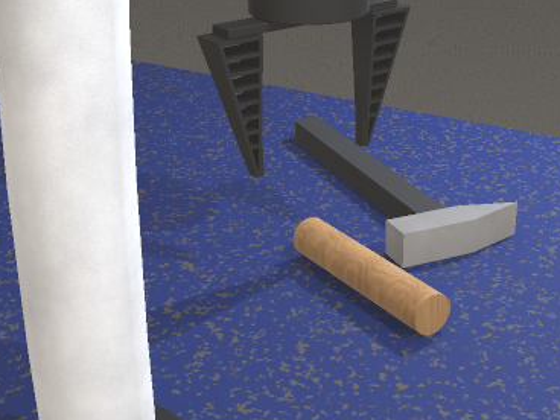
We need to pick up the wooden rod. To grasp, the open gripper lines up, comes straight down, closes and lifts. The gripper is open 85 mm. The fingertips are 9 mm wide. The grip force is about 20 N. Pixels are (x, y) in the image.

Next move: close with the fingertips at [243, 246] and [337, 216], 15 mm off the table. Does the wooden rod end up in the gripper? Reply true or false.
false
